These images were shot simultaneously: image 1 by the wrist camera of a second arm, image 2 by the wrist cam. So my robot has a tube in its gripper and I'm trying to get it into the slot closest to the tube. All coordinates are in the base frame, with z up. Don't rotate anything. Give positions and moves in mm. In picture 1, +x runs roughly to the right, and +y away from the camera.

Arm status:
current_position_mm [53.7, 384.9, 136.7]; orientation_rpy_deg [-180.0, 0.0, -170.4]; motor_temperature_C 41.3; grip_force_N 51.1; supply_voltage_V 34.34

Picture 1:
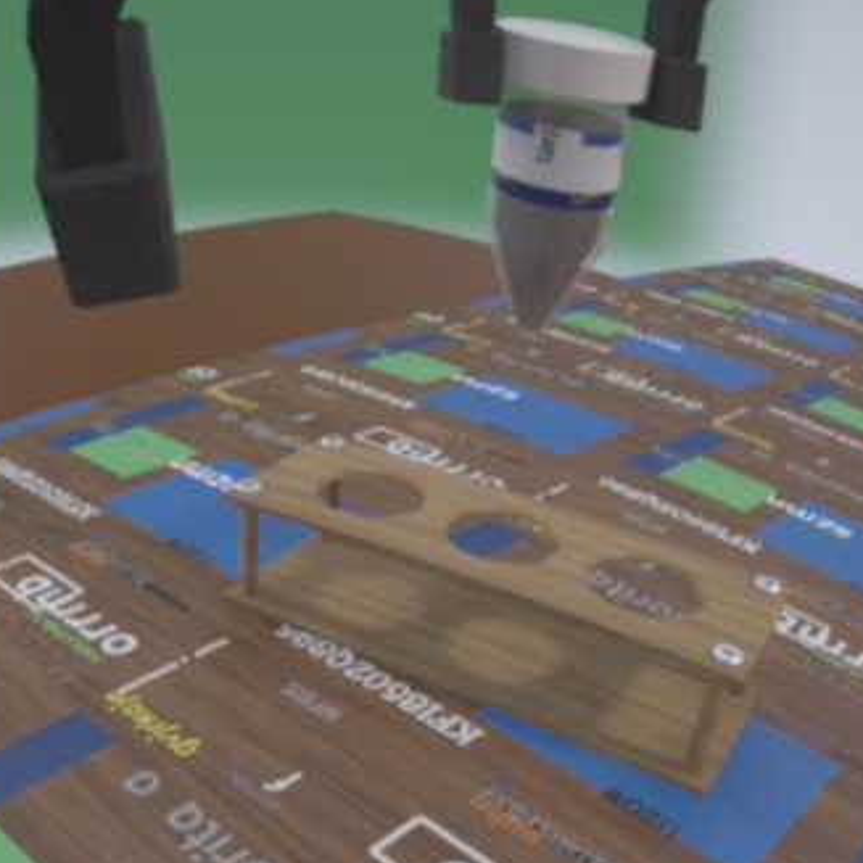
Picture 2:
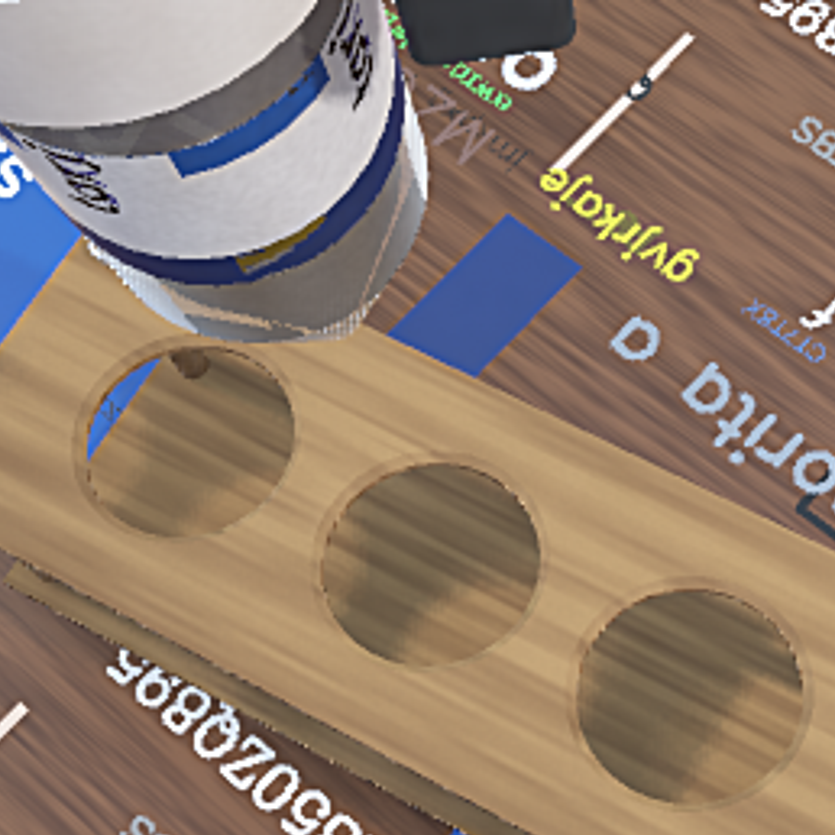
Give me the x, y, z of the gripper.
[53.7, 384.9, 136.7]
